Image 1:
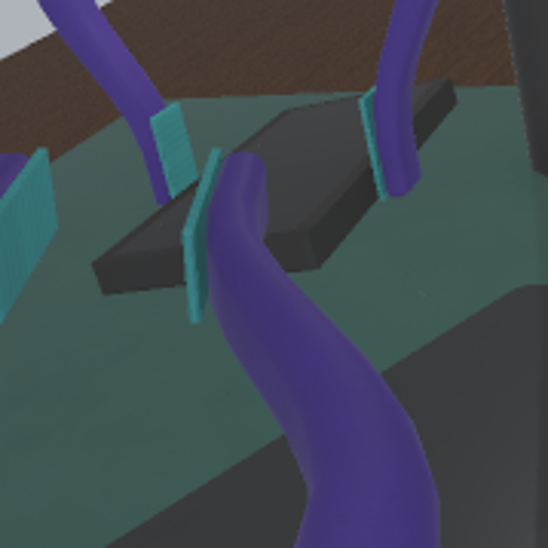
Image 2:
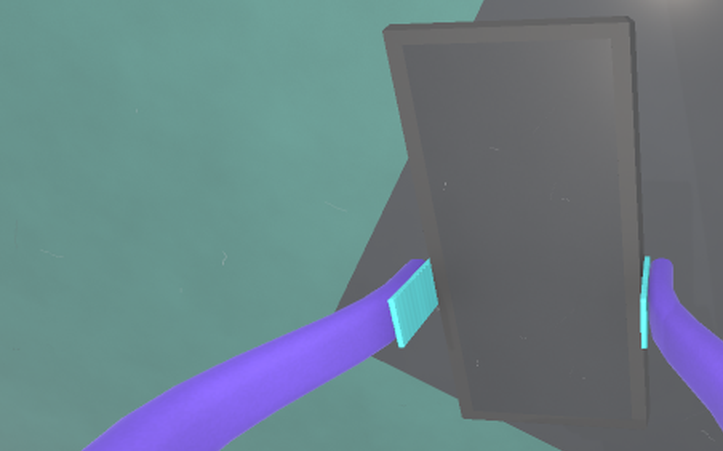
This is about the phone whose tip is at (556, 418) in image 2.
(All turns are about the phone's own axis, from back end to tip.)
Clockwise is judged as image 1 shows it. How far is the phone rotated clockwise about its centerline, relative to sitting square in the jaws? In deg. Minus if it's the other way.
-5
